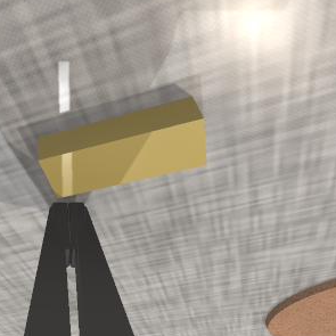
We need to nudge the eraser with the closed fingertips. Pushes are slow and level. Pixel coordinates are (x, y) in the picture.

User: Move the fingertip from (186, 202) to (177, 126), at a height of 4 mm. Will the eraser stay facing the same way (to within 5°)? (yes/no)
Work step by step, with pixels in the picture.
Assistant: In the picture, it goes mostly up.
The center of mass is at (120, 150).
The push's line passes right of the center of mass.
Pushing up, right of the center of mass, turns it counterclockwise.
Answer: no
